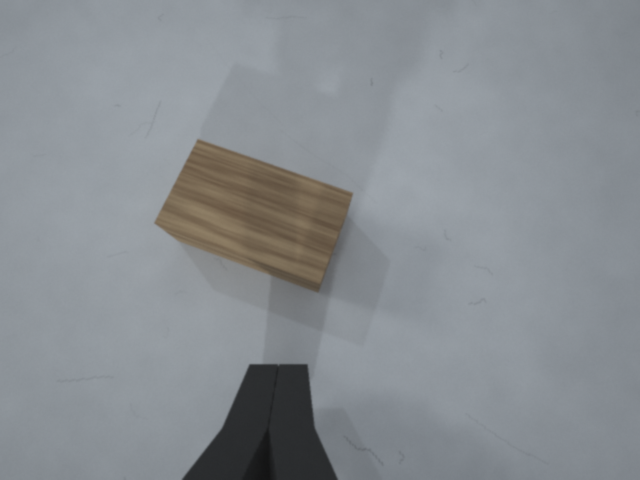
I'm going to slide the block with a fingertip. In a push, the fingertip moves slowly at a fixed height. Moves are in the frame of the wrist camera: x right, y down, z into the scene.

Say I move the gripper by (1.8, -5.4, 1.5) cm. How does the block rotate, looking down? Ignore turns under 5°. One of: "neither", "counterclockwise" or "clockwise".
counterclockwise
